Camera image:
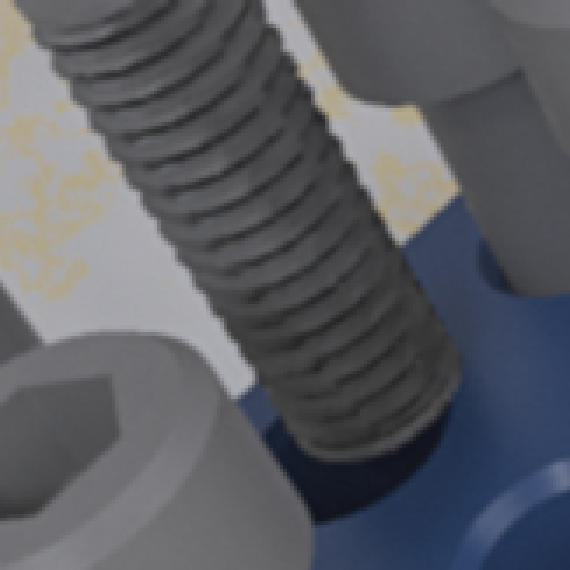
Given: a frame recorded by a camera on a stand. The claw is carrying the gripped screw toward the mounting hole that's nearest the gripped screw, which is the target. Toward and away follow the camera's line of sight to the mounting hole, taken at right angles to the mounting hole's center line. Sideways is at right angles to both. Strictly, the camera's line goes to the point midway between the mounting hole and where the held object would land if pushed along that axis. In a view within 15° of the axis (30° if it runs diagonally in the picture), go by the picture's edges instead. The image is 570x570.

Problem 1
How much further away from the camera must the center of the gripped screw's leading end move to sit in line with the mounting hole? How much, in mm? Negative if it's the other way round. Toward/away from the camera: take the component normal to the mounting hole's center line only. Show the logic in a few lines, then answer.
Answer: Tip at (380, 400), mounting hole at (346, 442)
Gap along the axis ≈ 0.2 mm
Pushed straight in, it lands at (380, 401)
Its miss has a component of 17.6 px away from the camera
Scale that way ≈ 5.39 px/mm
Offset = 17.6 / 5.39 = 3.3 mm
Answer: -3.3

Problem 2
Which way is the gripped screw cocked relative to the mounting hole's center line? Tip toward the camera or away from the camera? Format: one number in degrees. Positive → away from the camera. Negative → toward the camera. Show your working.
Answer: If it were straight, the gripped screw would be seen about 57° from end-on
It's seen about 57° from end-on
Its tail end leans 57 - 57 = 0°
Answer: 0
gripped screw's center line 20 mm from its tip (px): (289, 251)
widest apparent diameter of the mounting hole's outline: 196 px
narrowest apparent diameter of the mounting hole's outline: 109 px
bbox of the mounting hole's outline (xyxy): [259, 374, 435, 513]
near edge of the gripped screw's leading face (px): (406, 441)
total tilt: 0°
